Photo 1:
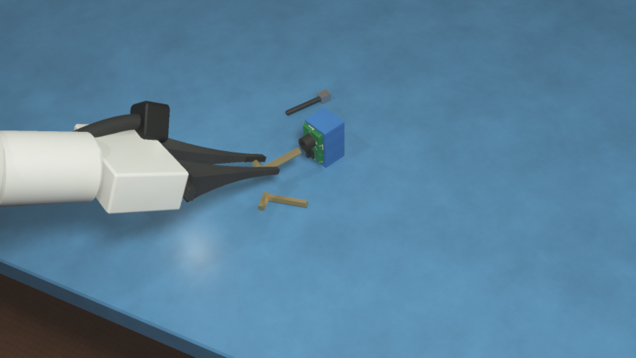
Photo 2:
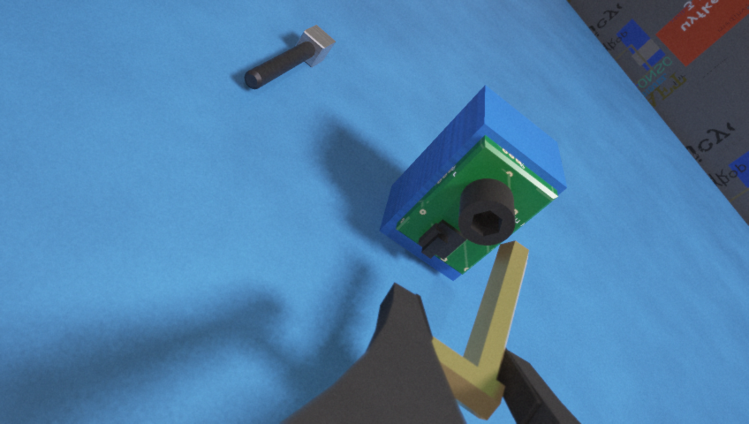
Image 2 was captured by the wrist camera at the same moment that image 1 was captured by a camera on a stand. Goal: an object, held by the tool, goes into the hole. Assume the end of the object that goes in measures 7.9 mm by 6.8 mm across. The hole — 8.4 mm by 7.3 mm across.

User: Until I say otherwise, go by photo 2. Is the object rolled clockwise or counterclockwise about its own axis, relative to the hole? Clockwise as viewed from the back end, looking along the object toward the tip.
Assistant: counterclockwise
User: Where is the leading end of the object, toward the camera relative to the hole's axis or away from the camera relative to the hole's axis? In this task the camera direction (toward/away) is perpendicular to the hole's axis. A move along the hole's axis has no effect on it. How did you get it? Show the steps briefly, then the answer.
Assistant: Photo 2: tip at (513, 252), hole at (486, 223)
Photo 1: tip at (299, 150), hole at (303, 145)
Let g be the gap along the axis, d the offset away from photo 2's camera, and s the offset to the right in photo 2
s ≈ 6.5 mm
In photo 2 it looks 6.9 mm out along the axis: 0.59 g + 0.81 d - 0.03 s = 6.9
In photo 1 it looks 5.5 mm out along the axis: 0.9 g + 0.06 d - 0.44 s = 5.5
Solving: g = 9.1 mm, d = 2.1 mm
=> away
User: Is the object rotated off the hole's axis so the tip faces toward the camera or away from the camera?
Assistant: away
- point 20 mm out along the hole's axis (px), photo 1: (287, 155)
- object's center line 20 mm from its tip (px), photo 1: (282, 160)
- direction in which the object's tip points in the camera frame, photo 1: [0.84, -0.47, 0.26]
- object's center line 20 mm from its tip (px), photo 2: (497, 307)
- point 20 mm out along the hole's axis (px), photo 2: (486, 275)
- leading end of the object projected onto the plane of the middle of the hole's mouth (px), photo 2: (512, 229)
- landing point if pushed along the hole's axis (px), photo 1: (306, 146)
